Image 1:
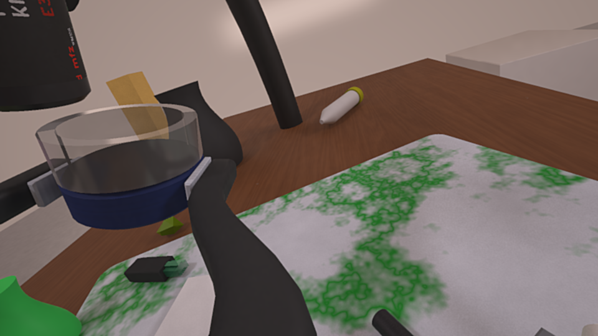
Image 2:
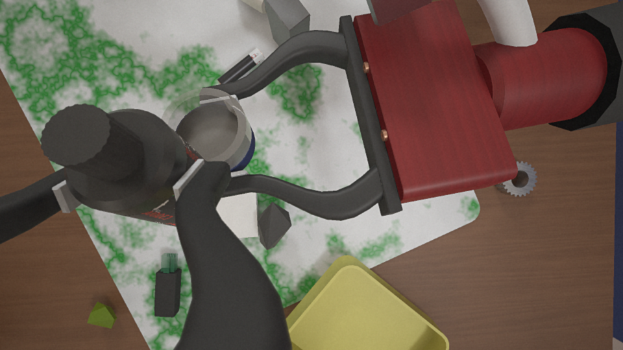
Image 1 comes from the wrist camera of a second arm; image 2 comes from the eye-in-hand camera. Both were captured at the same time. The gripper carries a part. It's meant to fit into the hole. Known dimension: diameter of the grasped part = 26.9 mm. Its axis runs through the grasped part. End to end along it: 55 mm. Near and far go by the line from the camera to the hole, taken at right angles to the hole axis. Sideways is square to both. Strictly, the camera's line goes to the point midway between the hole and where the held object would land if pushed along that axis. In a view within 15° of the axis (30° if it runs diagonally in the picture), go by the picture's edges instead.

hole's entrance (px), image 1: (125,119)
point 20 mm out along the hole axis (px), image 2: (182,103)
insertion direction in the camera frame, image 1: [-0.01, 0.89, 0.45]
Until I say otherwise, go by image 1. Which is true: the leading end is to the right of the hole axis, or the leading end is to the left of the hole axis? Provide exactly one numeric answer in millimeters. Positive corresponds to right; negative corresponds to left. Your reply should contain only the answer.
-17.8
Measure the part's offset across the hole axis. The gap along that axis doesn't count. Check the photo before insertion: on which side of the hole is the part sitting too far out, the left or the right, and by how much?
The left, 17.8 mm
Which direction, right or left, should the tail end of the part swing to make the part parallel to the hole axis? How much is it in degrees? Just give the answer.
1° left
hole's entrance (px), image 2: (202,126)
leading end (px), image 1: (36,100)
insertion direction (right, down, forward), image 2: [-0.01, 0.25, 0.97]
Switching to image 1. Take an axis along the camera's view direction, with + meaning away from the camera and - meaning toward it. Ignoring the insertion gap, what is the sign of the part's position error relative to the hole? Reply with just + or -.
+
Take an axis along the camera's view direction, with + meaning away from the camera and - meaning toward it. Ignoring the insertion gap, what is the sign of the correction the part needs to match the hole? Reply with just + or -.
-
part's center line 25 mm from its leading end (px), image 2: (154,174)
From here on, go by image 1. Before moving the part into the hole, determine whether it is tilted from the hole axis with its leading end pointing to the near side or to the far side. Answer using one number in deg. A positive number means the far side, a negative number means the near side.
2
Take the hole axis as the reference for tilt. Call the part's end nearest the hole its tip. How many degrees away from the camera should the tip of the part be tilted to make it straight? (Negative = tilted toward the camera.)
-2°
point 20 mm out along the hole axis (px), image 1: (102,38)
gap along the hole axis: 3.3 mm
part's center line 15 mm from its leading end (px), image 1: (13,43)
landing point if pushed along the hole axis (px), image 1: (41,112)
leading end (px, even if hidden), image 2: (188,192)
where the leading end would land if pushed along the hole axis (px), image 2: (191,194)
